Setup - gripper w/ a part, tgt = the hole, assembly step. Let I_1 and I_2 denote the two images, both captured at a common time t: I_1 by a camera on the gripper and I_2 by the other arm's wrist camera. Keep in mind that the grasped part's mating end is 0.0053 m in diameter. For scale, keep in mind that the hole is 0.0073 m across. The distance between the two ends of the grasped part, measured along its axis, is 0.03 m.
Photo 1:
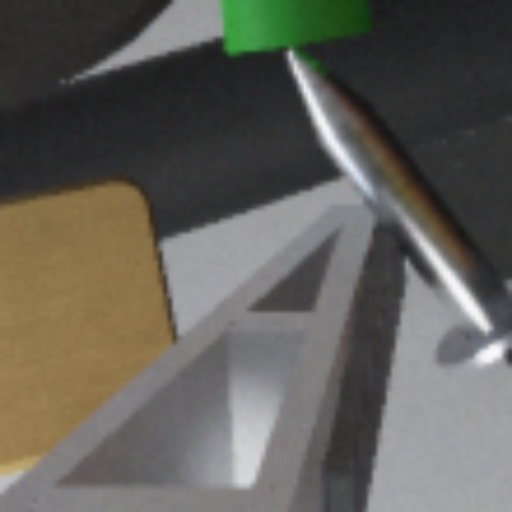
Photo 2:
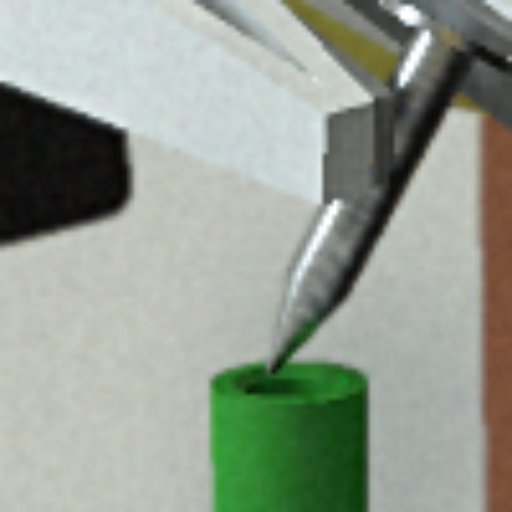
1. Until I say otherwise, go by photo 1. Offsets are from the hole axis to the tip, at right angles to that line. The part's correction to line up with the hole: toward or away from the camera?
Away
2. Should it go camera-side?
No.
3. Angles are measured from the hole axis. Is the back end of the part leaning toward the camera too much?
No
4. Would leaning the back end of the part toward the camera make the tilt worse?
No
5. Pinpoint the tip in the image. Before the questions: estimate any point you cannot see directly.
(290, 47)
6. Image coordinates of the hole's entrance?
(300, 40)
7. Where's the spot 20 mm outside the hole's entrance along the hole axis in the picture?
(334, 278)
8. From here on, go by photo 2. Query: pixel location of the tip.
(270, 371)
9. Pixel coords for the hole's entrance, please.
(289, 381)
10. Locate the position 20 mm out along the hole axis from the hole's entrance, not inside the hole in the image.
(286, 124)
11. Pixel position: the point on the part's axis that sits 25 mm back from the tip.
(422, 87)
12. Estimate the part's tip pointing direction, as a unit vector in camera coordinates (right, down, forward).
[-0.47, 0.88, 0.10]
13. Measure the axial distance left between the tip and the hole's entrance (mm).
0 mm
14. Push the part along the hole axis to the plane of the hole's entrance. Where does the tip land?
(270, 375)
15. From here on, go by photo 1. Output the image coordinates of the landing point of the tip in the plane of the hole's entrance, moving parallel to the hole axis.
(289, 43)
